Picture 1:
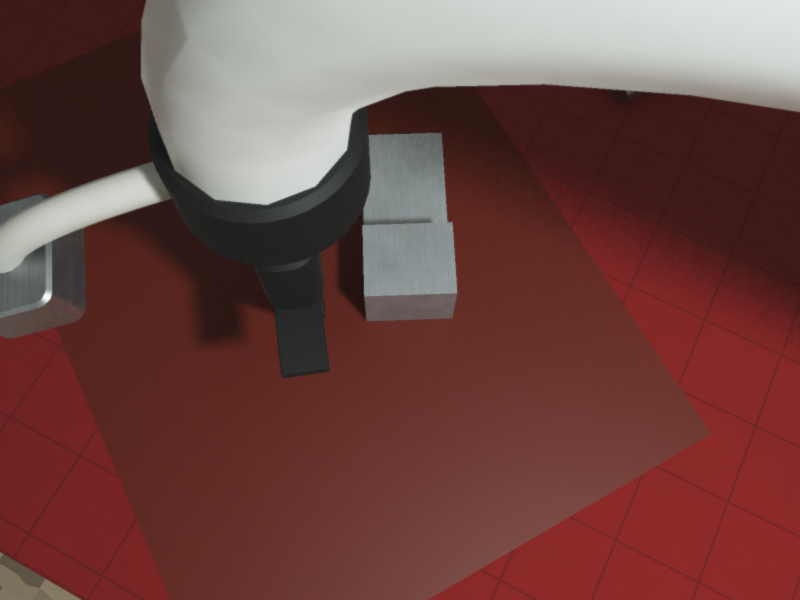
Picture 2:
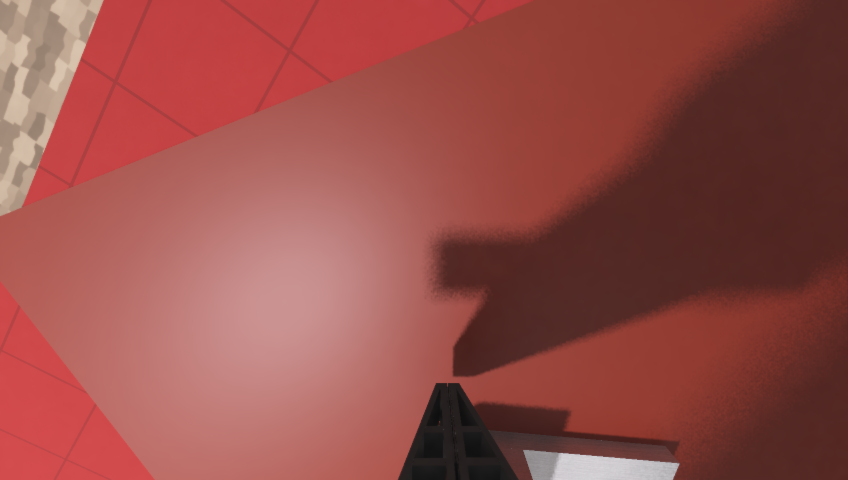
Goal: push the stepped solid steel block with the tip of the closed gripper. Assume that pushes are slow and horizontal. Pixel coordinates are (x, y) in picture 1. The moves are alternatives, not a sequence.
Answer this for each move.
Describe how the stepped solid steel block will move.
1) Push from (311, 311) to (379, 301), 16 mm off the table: It slides, and turns counterclockwise by about 10° (seen from above).
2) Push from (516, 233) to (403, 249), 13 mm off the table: It slides along with almost no turn.
